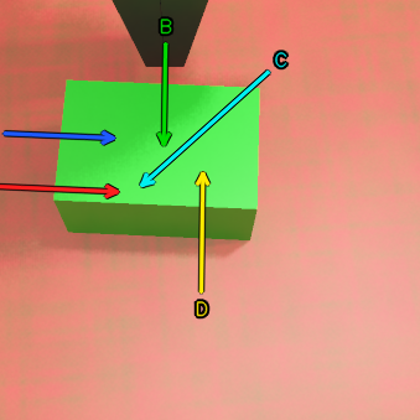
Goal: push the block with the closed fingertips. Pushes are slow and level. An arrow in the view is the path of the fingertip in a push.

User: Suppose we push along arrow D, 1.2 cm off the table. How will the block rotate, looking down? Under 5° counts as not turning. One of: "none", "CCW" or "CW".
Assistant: CCW
